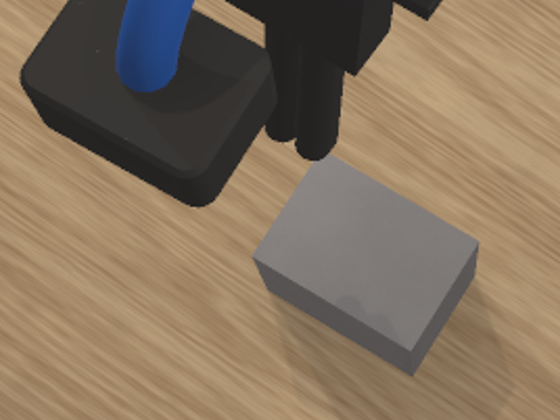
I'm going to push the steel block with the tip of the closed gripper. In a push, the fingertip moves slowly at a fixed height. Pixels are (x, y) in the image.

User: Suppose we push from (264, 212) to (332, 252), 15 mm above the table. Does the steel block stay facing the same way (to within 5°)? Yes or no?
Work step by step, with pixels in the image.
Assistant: In the image, it goes mostly right.
The center of mass is at (368, 266). Projected to the push's height, it's at (369, 274).
The push's line passes through the center of mass.
Pushing right, through the center of mass, slides it with almost no turn.
Answer: Yes
